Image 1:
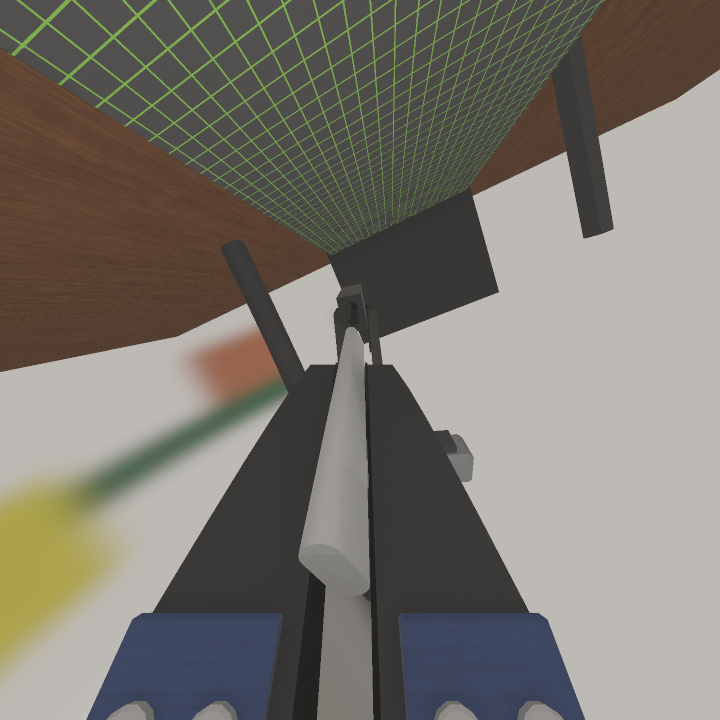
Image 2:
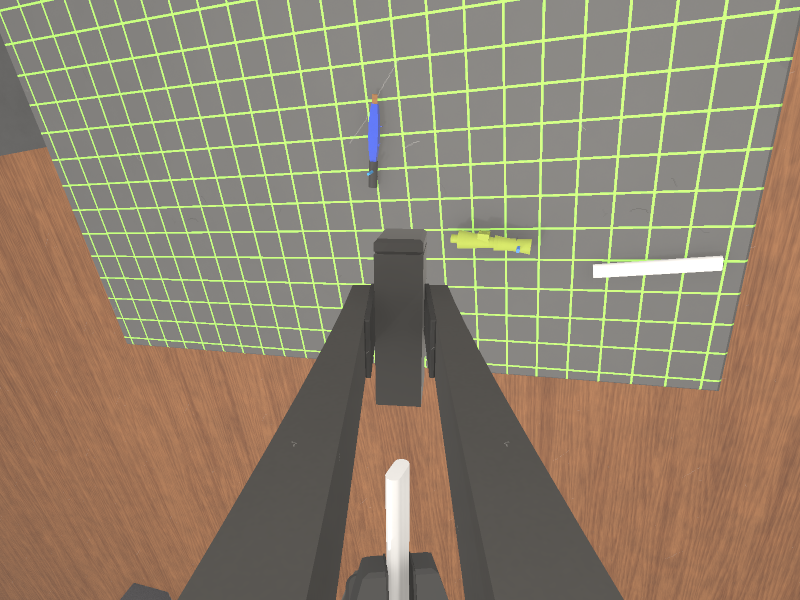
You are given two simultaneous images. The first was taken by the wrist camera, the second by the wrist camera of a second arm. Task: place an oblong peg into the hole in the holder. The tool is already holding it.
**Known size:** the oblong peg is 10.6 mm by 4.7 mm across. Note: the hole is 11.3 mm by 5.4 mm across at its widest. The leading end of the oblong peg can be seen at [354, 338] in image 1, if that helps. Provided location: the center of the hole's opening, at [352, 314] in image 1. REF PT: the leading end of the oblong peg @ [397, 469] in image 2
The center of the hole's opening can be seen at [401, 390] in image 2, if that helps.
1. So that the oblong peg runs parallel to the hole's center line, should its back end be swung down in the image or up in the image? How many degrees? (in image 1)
0.1° up
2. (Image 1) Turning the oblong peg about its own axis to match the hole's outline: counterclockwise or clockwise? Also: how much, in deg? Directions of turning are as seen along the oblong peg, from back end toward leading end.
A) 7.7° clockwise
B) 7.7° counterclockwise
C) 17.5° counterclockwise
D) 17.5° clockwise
D
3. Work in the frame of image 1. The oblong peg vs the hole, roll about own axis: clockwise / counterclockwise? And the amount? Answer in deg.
17.5° counterclockwise
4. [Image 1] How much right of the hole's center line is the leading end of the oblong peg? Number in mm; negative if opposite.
2
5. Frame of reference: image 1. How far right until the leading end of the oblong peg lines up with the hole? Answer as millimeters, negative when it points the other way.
-2
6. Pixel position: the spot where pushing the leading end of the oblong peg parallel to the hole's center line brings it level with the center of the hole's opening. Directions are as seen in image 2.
[397, 398]
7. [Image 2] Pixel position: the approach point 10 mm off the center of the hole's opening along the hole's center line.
[401, 420]
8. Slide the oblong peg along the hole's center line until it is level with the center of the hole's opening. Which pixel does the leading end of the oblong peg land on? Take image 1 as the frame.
[355, 324]
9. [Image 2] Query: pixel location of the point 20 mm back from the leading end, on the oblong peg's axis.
[397, 525]
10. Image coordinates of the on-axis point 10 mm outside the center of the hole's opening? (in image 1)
[351, 319]
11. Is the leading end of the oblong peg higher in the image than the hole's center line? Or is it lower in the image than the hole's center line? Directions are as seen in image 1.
lower
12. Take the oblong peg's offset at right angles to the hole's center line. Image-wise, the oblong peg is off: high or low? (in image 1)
Low
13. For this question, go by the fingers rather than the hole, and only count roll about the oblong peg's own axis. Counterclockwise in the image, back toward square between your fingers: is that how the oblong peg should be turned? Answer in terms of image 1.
No
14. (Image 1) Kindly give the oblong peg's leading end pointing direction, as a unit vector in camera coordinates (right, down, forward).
[0.01, -0.40, 0.92]
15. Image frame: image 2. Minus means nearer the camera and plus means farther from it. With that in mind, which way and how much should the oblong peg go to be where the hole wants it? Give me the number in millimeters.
+5 mm
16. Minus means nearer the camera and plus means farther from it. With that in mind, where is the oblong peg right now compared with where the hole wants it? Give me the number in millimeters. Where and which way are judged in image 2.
-5 mm
